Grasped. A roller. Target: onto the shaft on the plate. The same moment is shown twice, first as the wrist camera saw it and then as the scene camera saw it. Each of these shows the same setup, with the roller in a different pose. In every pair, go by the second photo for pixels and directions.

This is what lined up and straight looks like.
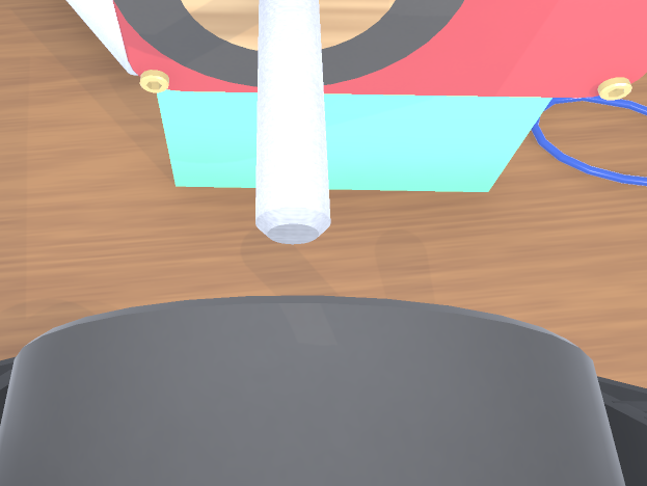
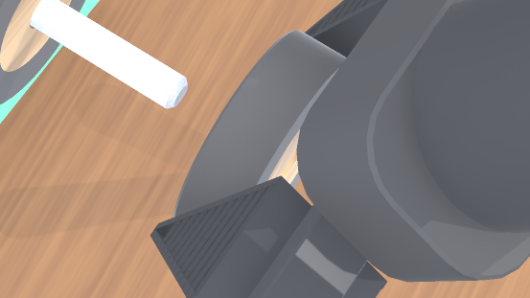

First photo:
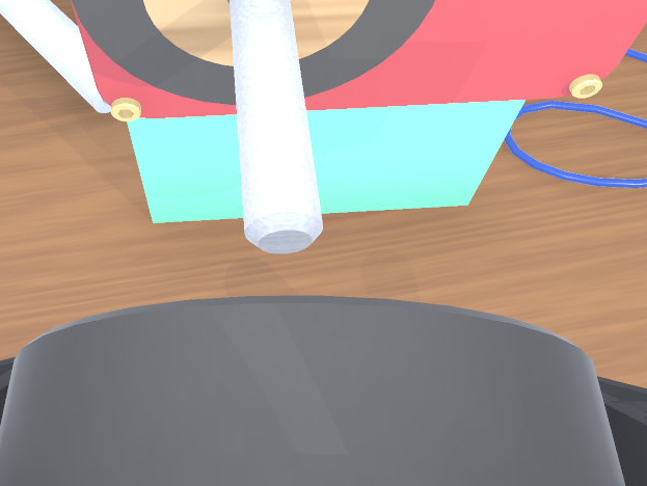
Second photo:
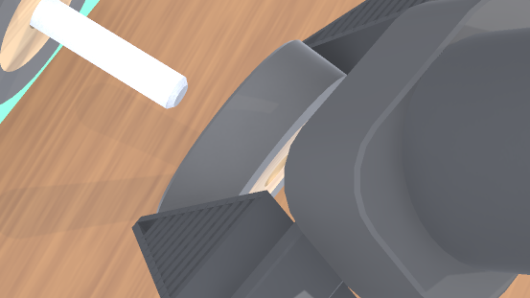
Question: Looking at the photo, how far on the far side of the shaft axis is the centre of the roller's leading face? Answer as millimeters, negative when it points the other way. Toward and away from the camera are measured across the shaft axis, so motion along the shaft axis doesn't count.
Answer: 3.5
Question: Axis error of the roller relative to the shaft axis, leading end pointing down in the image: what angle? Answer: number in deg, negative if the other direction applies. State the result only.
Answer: -6
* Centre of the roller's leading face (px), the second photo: (227, 131)
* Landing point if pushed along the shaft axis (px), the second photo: (180, 103)
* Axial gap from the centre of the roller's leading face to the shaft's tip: 14.1 mm

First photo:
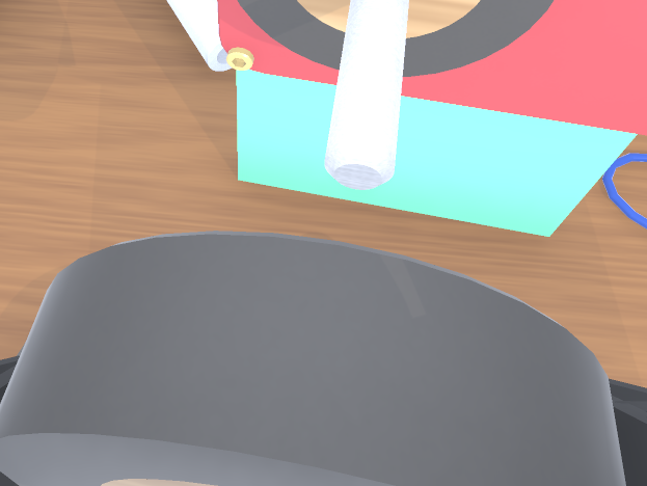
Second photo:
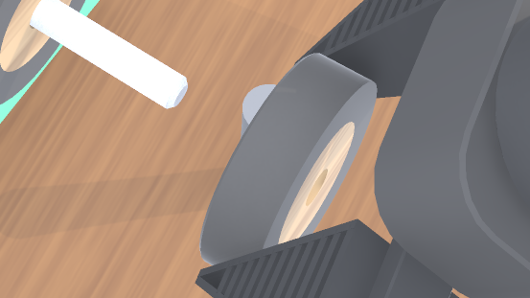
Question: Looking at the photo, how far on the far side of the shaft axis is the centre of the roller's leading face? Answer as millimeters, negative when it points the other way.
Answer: -1.5
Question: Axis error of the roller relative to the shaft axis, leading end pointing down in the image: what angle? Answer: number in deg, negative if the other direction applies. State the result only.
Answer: 2
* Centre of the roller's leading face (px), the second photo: (260, 156)
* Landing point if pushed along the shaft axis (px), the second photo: (174, 103)
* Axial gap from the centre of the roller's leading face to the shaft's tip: 25.3 mm

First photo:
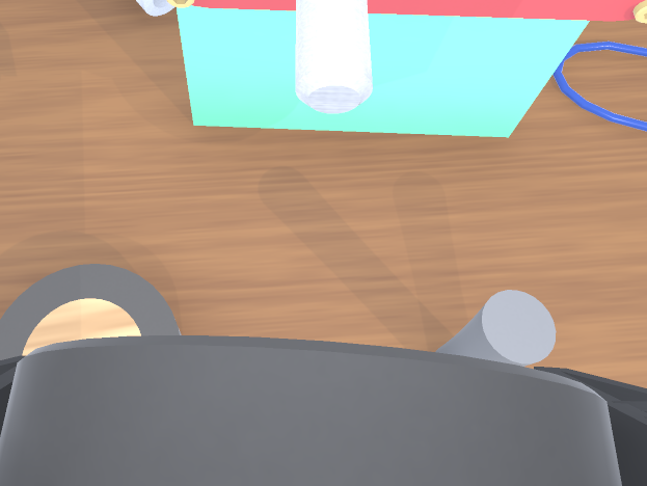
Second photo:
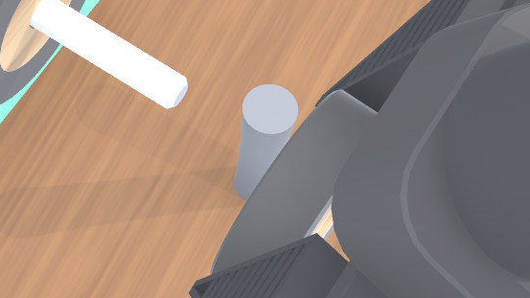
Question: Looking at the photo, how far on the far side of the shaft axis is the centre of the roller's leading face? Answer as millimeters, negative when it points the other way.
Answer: 6.9
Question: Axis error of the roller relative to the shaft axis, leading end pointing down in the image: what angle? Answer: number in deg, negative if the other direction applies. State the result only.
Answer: -2
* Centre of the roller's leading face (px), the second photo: (274, 185)
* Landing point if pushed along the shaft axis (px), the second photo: (172, 121)
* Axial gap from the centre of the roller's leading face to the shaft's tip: 30.6 mm

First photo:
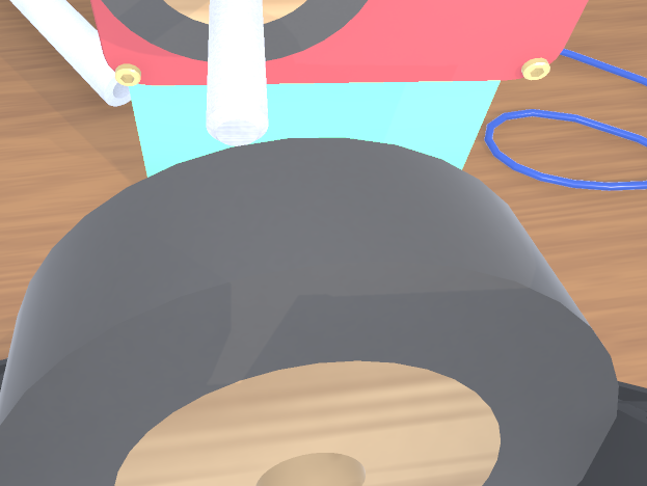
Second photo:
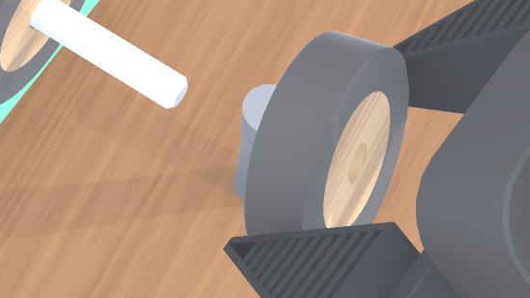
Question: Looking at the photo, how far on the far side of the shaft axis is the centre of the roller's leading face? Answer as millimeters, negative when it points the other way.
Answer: 0.8
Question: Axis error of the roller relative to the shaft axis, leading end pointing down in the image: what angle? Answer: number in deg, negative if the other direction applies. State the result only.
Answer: 12
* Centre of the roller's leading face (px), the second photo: (299, 143)
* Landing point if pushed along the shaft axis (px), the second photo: (192, 78)
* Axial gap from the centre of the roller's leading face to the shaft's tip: 31.3 mm

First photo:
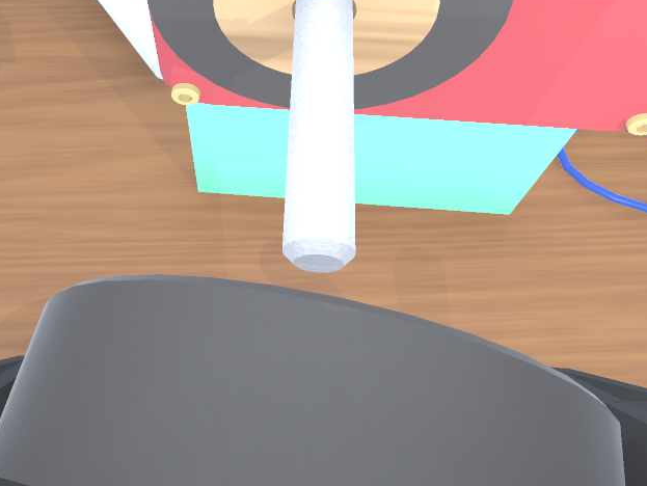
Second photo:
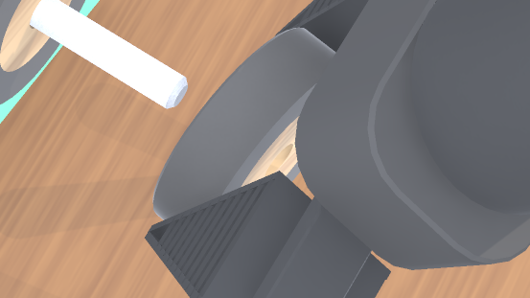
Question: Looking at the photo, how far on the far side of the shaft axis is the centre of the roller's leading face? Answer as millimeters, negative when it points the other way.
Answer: -4.5
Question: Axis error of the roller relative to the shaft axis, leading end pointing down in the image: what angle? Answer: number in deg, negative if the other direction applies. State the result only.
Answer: -7
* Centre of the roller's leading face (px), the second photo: (229, 121)
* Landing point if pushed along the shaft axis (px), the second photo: (179, 90)
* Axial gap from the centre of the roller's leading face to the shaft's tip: 14.7 mm
